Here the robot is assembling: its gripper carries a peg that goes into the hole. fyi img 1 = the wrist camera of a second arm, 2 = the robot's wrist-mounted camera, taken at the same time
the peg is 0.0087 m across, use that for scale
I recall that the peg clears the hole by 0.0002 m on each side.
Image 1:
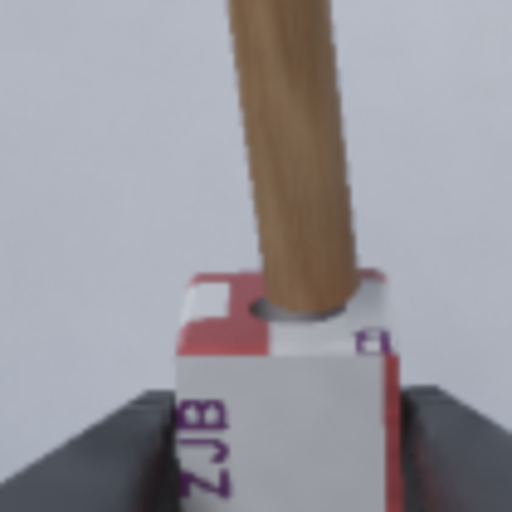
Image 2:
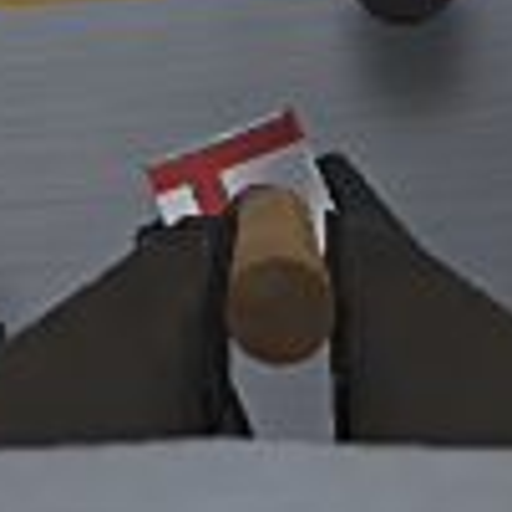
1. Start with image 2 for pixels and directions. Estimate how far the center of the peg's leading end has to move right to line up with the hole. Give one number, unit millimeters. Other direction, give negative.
-2
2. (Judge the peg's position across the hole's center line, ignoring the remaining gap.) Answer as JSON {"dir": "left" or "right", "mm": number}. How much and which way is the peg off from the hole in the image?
{"dir": "right", "mm": 2}
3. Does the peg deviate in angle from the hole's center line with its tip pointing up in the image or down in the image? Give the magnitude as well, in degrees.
15 deg up
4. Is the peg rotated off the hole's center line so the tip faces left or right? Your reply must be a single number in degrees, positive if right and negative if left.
-1
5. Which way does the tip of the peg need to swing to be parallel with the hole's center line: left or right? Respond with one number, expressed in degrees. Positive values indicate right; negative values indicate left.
1
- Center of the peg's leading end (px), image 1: [312, 286]
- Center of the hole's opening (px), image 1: [297, 307]
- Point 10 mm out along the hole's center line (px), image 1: [294, 204]
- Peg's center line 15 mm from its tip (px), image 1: [295, 143]
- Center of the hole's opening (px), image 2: [261, 220]
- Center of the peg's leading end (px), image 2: [275, 222]
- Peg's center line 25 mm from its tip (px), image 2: [277, 247]
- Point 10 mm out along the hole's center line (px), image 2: [258, 205]
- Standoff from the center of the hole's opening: 3 mm
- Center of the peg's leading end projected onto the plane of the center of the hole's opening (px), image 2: [276, 226]
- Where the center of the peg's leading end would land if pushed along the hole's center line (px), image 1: [312, 312]
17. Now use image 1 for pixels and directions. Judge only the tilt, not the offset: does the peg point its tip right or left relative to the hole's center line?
Right
